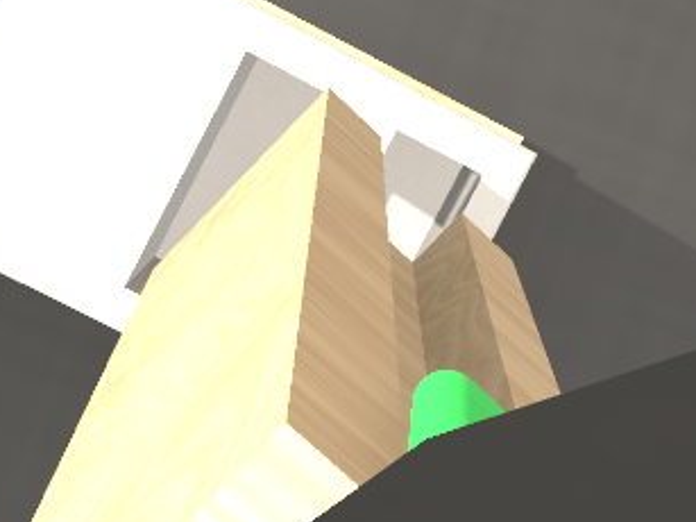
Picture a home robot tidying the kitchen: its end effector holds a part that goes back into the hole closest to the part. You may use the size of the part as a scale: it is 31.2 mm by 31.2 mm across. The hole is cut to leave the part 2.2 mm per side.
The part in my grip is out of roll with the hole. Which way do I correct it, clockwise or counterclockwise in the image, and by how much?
Counterclockwise, by 16°.
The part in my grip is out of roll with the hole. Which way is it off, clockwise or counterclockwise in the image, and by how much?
Clockwise, by 16°.
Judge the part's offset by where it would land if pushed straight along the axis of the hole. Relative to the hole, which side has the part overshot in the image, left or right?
Right
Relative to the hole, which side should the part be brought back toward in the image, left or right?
Left
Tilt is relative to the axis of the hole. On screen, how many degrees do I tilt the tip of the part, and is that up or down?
7°, down
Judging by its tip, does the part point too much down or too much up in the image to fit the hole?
up
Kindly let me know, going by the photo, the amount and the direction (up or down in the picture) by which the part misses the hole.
Down, 2.2 mm
